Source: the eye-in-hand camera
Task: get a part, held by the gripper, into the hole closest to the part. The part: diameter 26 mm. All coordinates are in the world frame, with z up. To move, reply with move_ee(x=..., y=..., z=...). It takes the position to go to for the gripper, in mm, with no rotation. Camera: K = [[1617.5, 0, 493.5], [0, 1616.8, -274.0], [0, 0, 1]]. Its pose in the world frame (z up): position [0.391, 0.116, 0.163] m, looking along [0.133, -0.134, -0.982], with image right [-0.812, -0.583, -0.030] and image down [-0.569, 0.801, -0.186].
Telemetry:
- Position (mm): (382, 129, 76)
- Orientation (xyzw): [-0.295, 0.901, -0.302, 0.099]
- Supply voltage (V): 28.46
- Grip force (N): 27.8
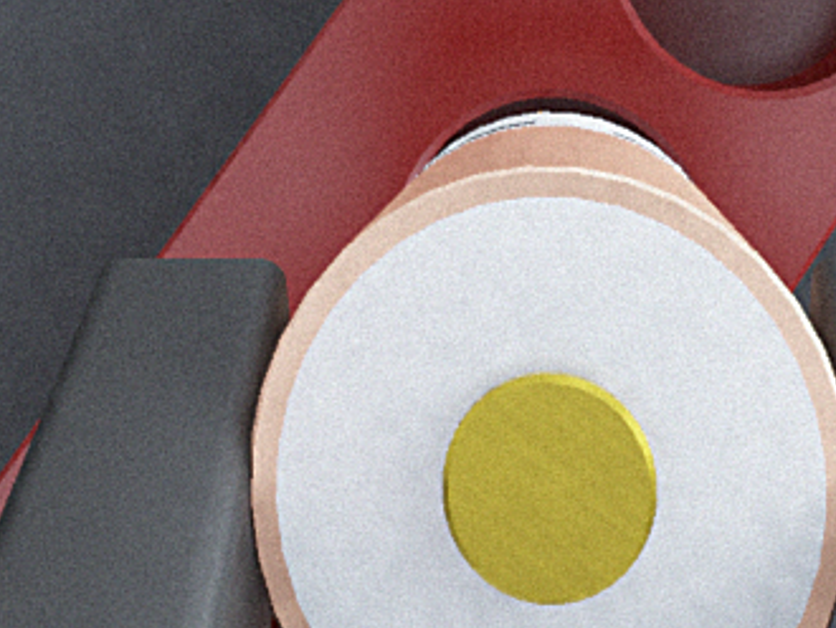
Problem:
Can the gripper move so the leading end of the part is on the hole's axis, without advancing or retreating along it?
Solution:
move_ee(x=382, y=129, z=76)
